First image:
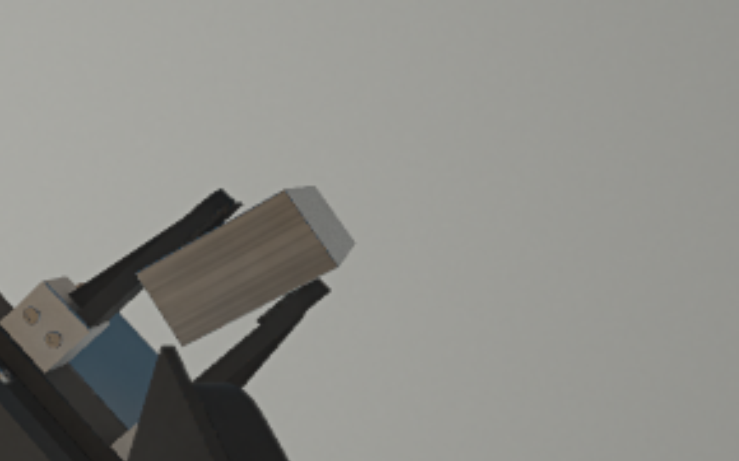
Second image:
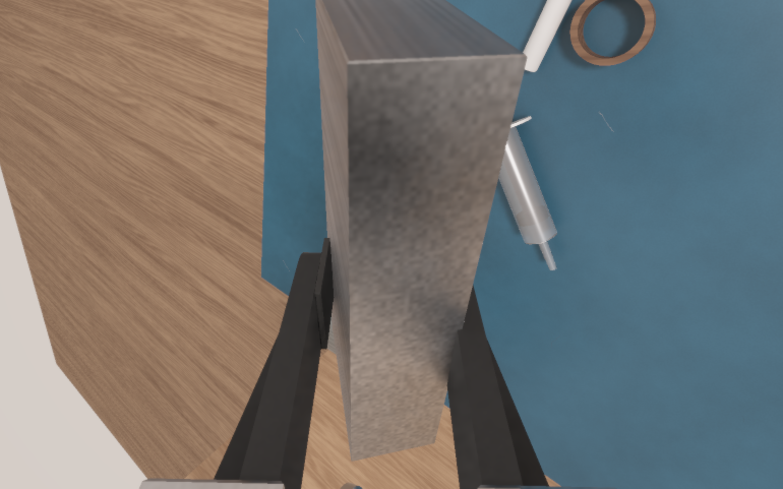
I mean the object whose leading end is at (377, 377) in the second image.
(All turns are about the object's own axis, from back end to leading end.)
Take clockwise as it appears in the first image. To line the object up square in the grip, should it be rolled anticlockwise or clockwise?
Anticlockwise
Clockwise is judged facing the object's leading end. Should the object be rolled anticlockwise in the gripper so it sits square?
Yes
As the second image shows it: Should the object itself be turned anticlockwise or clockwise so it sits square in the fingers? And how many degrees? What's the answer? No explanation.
Clockwise, 13°
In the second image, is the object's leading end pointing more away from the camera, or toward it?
Away
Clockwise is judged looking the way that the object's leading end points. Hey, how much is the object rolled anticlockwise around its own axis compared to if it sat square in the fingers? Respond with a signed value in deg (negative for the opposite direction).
13
